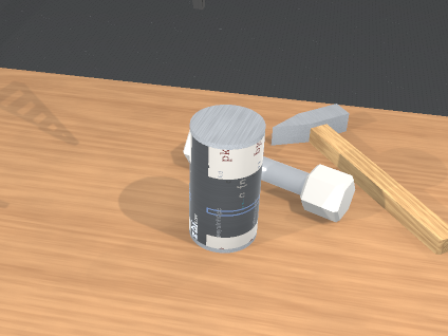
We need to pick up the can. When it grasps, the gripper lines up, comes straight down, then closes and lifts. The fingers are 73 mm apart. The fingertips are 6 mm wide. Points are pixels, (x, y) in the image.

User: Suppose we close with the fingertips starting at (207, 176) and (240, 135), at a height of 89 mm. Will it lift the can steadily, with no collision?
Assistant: Yes
